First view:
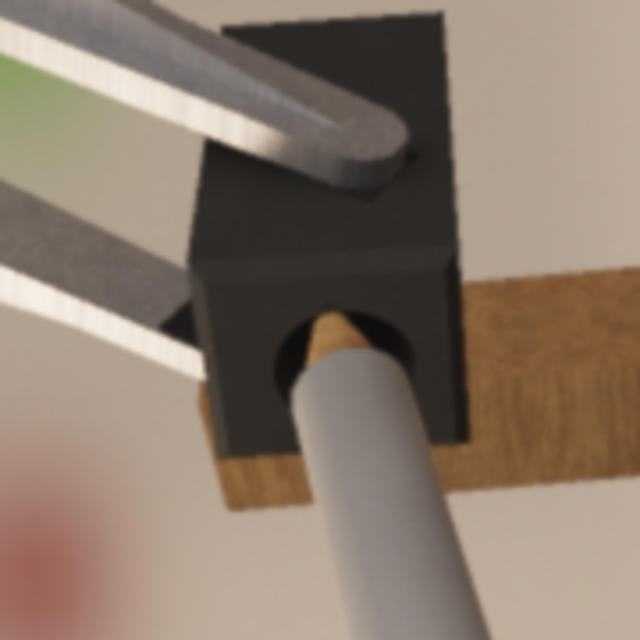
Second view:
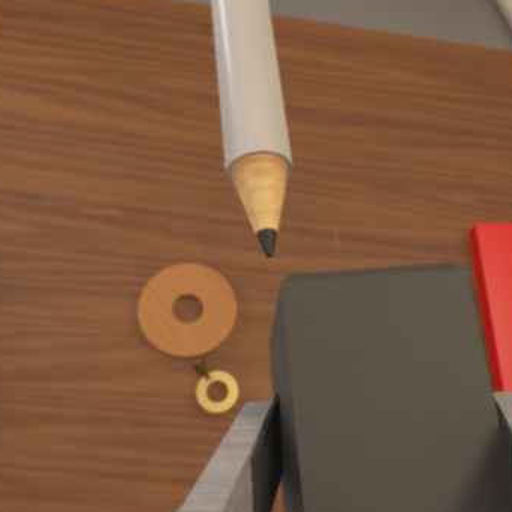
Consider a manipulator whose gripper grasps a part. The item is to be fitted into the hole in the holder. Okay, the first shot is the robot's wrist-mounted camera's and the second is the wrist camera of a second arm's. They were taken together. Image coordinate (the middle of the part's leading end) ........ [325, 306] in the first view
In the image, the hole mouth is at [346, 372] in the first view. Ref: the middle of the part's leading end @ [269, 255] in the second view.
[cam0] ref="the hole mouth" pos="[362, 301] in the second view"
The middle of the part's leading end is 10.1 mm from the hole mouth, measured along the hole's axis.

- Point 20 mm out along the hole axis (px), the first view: [344, 463]
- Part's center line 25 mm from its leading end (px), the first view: [358, 421]
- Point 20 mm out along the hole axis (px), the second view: [348, 206]
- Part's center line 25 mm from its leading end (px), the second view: [257, 153]
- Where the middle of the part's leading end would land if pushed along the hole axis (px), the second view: [274, 306]
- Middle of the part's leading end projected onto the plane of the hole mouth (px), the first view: [327, 263]

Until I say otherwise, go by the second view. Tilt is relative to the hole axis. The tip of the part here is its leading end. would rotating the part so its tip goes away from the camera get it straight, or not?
yes

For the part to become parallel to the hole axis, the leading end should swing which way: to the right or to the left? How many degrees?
2° left

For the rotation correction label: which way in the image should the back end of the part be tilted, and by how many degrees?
Right, 2°

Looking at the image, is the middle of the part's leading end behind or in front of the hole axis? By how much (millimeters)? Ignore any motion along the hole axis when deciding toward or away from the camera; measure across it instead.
3.5 mm in front

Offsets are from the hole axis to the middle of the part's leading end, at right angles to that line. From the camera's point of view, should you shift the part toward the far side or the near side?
The far side

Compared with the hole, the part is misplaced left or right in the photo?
Left

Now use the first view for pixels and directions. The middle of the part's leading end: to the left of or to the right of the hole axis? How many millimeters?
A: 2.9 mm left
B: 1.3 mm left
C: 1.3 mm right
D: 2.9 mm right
A

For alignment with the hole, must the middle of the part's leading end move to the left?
No
